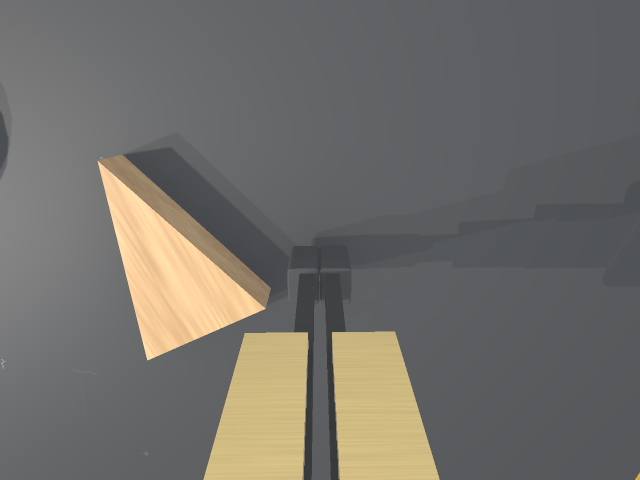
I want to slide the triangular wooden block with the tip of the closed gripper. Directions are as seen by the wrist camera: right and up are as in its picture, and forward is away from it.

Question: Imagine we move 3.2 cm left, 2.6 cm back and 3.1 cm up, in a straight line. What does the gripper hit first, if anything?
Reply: Nothing
